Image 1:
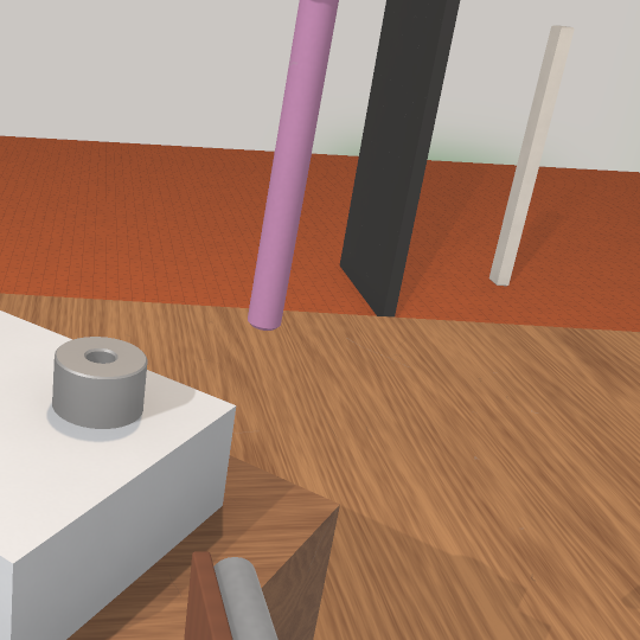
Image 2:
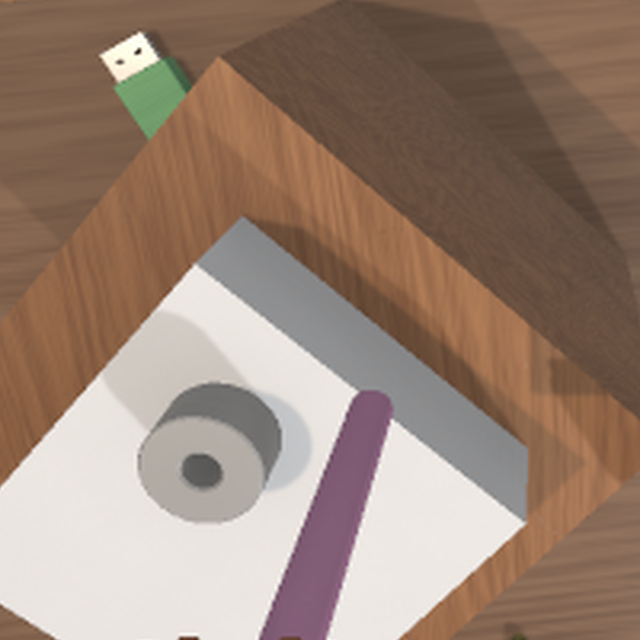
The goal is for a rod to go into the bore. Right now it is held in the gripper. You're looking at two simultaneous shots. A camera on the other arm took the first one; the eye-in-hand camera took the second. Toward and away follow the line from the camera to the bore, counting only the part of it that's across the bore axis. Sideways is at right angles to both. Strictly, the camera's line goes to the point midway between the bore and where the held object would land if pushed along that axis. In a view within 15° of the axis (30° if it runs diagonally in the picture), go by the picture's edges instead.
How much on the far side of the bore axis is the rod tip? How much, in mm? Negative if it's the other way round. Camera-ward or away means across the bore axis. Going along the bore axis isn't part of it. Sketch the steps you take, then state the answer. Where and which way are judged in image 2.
Image 2: tip at (372, 406), bore at (200, 472)
Image 1: tip at (263, 325), bore at (101, 355)
Let g be the gap along the axis, d the offset away from image 2's camera, and s the offset to the right in image 2
s ≈ 17.8 mm
In image 2 it looks -17.4 mm out along the axis: 0.59 g + 0.81 d - 0.07 s = -17.4
In image 1 it looks 7.2 mm out along the axis: 0.9 g + 0.16 d - 0.41 s = 7.2
Solving: g = 22.6 mm, d = -36.4 mm
Final answer: -36.4

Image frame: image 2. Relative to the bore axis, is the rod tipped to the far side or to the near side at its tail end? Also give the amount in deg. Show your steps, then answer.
If it were straight, the rod would be seen about 29° from end-on
It's seen about 28° from end-on
Its tail end leans 29 - 28 = 1° to the near side, so its tip points to the far side
Final answer: Near side, 1°

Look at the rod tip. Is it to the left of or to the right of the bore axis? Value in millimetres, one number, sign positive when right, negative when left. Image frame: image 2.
17.8
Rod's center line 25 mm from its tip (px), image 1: (287, 185)
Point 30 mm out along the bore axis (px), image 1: (110, 223)
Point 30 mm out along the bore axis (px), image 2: (129, 590)
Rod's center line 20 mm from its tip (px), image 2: (345, 484)
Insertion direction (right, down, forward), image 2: [-0.03, -0.39, 0.92]
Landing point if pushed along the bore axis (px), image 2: (396, 337)
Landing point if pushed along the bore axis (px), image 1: (247, 438)
